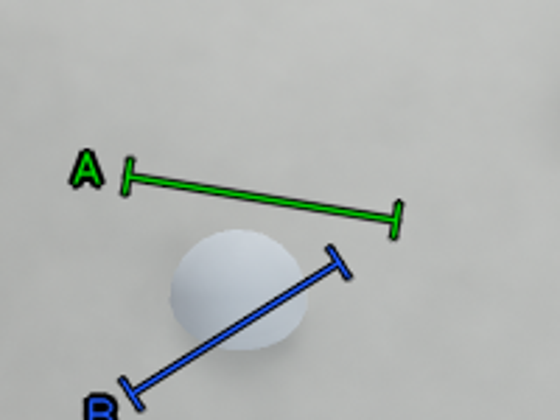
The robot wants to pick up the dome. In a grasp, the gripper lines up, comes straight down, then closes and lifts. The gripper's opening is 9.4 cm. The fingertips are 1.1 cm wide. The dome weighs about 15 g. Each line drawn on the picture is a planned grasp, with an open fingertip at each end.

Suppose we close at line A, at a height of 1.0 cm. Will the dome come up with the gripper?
No
